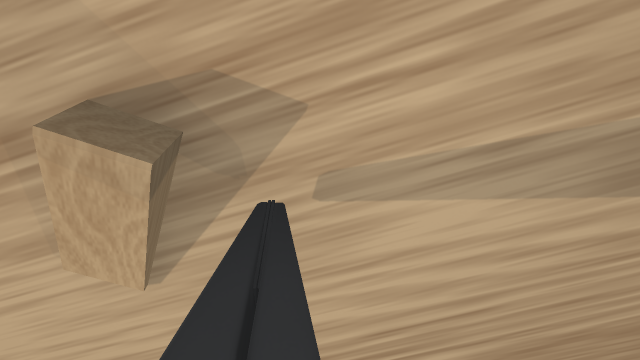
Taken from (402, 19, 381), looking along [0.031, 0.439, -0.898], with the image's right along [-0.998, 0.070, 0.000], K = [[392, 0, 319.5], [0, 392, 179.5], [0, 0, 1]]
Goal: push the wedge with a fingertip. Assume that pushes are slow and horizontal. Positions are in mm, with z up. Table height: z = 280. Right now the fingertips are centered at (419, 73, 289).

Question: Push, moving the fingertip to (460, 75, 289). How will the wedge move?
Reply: It slides, and turns clockwise by about 25° (seen from above).

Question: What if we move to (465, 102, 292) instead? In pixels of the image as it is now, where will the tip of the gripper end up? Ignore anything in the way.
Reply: (133, 309)
